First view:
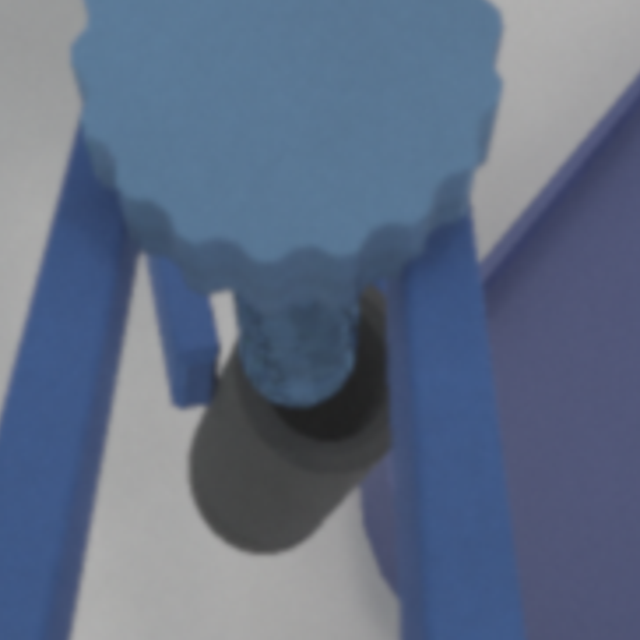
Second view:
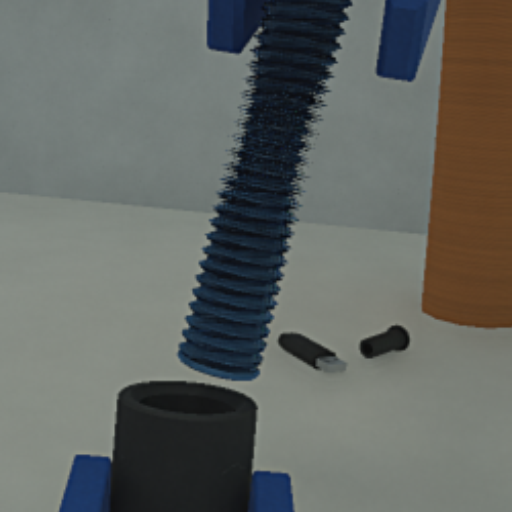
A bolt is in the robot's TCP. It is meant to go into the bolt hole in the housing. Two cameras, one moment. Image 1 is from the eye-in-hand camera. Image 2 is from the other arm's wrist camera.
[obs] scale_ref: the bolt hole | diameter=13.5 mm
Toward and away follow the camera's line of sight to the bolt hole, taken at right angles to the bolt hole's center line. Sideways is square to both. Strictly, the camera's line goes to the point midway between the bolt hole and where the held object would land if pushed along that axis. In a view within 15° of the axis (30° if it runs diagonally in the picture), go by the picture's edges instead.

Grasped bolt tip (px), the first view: (298, 343)
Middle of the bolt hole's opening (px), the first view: (328, 366)
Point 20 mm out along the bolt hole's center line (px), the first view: (363, 311)
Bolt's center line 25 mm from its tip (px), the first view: (295, 260)
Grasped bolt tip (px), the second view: (217, 366)
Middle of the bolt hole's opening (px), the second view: (187, 397)
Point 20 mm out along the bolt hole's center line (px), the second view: (199, 254)
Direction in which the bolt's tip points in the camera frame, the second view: [-0.23, 0.97, 0.07]
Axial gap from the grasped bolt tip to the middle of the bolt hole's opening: 5 mm
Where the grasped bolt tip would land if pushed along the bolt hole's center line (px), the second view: (214, 402)
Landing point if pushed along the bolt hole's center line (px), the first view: (290, 356)
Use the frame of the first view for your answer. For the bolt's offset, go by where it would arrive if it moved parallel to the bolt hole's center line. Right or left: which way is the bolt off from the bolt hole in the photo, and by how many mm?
Left, 4 mm
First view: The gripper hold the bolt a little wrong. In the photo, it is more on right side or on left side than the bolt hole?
Left side
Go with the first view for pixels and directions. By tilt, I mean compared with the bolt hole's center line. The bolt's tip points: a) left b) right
b
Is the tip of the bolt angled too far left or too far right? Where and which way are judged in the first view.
Too far right
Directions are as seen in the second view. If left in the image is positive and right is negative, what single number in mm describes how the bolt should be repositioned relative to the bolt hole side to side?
+4 mm
